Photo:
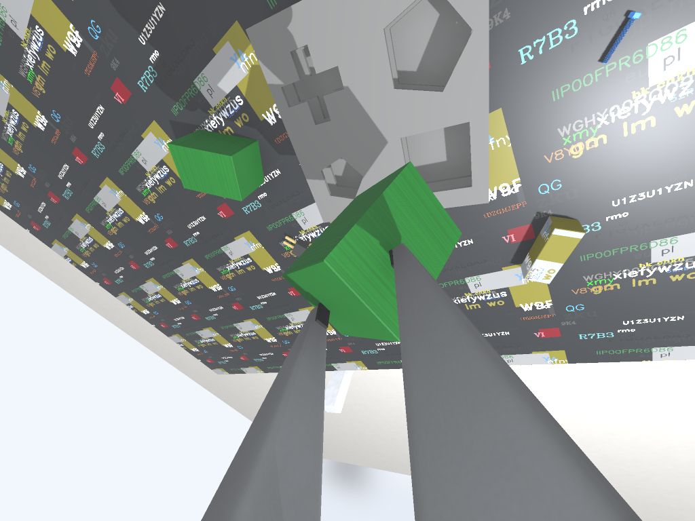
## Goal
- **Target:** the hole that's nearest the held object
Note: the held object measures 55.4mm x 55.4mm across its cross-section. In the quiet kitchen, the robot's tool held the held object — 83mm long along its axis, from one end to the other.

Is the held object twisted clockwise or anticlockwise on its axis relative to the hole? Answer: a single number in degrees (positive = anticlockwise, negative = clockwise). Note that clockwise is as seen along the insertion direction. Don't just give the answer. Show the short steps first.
Across its tip, its midline runs from [380, 180] to [428, 242]
Matched to the hole, that would run from [396, 176] to [412, 243]
So it's rolled about 27° anticlockwise
So: 27

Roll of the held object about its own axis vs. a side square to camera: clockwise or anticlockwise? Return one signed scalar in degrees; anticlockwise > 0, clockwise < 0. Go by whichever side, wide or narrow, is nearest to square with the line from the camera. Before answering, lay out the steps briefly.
Across its tip, its midline runs from [380, 180] to [428, 242]
Square to the camera, that would run from [372, 188] to [438, 237]
So it's rolled about 22° clockwise
So: -22

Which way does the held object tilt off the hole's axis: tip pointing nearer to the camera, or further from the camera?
Nearer

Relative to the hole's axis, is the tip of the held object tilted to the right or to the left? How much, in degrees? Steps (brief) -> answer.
Tip at [405, 212]
50 mm back along its center line: [367, 263]
If it were straight, that would be at [392, 258]
The difference has a component of 25.0 px to the left
At about 1.75 px/mm, that's 25.0 / 1.75 = 14.3 mm
Its rear end leans asin(14.3 / 50) = 17° that way, so its tip points to the right
So: 17° right
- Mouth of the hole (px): [437, 162]
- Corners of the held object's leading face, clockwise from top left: [357, 195], [410, 160], [462, 232], [401, 250]
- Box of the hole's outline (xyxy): [400, 121, 472, 195]
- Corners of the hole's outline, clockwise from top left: [400, 137], [469, 121], [472, 186], [410, 195]
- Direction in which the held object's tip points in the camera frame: [0.55, -0.69, 0.48]
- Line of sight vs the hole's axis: 21°
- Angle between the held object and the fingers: 38°
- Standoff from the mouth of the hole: 92.6 mm
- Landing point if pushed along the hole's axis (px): [419, 162]
